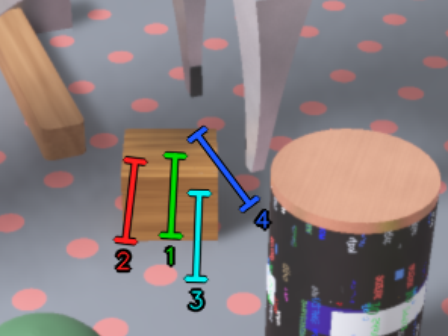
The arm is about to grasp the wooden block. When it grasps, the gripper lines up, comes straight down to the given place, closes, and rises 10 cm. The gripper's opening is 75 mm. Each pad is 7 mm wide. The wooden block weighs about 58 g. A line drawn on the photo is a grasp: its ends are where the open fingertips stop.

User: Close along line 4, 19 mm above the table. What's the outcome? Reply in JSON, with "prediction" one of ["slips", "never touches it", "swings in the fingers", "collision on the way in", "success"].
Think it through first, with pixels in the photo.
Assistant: Open fingertips: (197, 134) and (249, 204)
Way in: clear.
The fingers overlap it by 22 mm from their tips.
They meet a corner or a slope.
That's too steep for friction to hold.
Answer: {"prediction": "slips"}
